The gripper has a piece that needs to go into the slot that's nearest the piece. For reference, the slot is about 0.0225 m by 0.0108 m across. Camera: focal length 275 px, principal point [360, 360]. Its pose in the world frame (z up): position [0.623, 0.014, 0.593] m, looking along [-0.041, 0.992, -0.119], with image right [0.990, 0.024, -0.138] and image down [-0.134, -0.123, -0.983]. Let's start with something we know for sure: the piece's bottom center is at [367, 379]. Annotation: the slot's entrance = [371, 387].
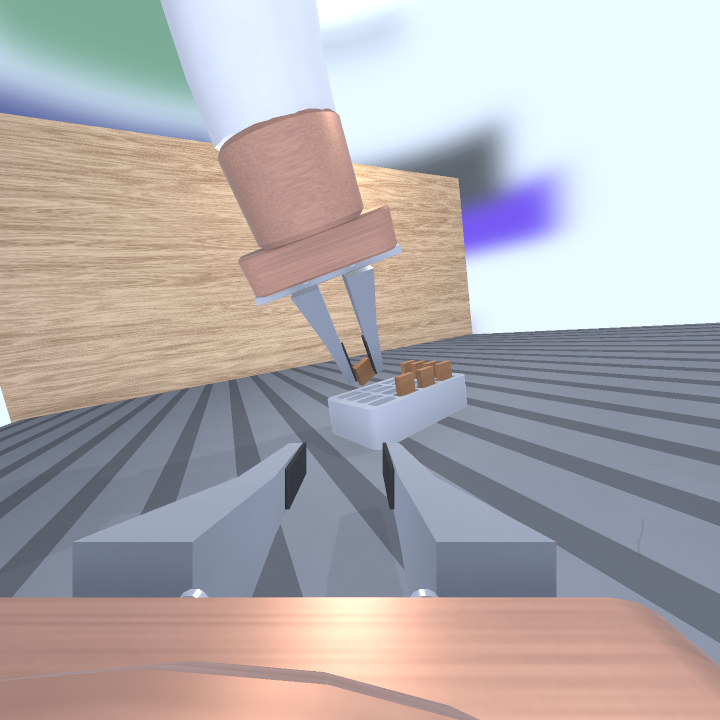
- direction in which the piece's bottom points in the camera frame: [0.32, 0.79, 0.52]
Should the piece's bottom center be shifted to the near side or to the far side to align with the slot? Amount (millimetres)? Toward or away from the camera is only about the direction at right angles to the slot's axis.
Hard to tell from this view: probably between 8.0 mm to the near side and 9.0 mm to the far side. I'd look again from closer, or from another side.
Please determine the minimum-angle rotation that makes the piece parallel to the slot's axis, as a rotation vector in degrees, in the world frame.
[-25, 11, 0]
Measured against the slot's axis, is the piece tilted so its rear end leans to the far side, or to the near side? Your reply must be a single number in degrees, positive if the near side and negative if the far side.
26
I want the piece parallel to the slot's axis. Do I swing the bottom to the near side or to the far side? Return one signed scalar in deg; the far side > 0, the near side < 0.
-26
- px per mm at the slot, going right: 1.1
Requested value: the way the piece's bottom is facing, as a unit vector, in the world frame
[0.19, 0.43, -0.88]
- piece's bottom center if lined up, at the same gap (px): [370, 379]
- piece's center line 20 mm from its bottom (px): [360, 362]
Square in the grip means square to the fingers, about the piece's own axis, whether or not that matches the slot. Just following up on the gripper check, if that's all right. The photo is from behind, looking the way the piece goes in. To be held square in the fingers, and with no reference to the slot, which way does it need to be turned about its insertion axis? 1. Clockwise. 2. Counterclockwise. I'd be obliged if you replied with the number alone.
1
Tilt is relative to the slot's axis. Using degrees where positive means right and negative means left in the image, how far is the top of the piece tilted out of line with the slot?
-11°
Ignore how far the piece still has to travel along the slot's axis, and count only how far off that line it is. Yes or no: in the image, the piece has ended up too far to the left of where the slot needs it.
Yes
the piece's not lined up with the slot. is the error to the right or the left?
to the left
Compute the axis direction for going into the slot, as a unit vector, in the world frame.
[0.00, 0.00, -1.00]
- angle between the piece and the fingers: 2 degrees
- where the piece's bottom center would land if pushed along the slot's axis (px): [368, 388]
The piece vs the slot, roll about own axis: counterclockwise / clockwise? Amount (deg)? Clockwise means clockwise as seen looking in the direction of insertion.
clockwise, 1 degree
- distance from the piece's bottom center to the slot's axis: 3.2 mm
